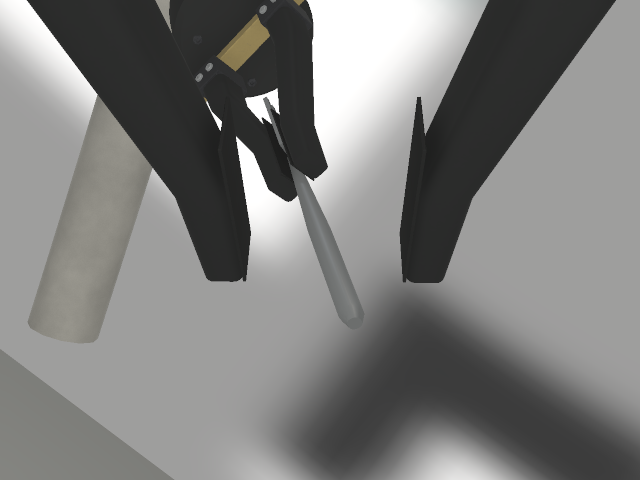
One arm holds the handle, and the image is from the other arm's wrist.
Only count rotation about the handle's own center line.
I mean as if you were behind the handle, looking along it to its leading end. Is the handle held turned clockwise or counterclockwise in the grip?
counterclockwise
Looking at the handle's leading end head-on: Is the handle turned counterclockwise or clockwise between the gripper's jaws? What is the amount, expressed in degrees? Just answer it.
15° clockwise
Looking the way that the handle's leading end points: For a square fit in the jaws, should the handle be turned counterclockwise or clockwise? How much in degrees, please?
15° clockwise
